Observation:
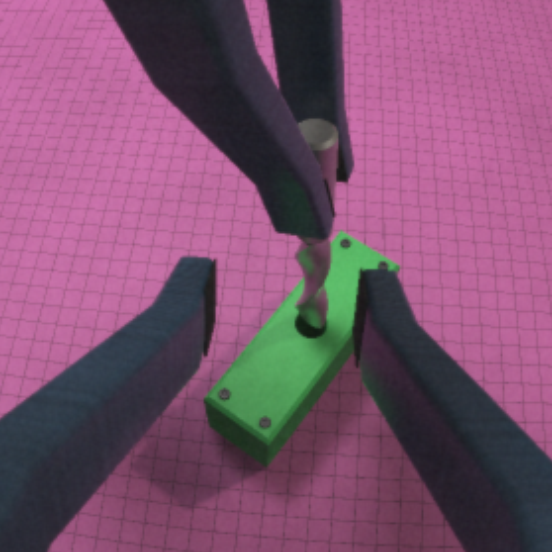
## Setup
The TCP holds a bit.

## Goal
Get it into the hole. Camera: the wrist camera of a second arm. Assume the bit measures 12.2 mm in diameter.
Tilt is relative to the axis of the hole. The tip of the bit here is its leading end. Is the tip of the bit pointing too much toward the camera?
Yes

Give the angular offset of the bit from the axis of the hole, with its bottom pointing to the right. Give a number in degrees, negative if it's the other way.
4

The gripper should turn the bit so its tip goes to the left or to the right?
So the tip goes to the left.

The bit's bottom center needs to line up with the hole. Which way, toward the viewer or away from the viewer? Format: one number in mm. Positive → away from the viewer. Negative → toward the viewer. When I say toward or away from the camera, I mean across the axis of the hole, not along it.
-1.0

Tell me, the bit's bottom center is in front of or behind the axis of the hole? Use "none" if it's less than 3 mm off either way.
none

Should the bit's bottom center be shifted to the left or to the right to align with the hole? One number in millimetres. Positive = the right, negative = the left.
0.5
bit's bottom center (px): (311, 316)
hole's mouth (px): (311, 323)
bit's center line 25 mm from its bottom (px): (312, 279)
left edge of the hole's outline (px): (294, 320)
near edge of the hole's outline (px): (308, 338)
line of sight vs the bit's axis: 31°
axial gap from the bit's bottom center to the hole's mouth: 3.4 mm
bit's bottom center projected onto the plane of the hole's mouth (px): (310, 320)
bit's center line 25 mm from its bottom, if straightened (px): (316, 284)
